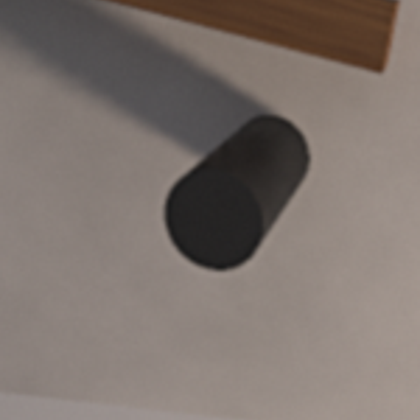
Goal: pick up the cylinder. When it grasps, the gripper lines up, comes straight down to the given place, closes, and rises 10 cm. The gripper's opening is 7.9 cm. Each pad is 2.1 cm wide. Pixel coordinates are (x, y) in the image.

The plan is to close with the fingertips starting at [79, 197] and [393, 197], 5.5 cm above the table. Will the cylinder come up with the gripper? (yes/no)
yes
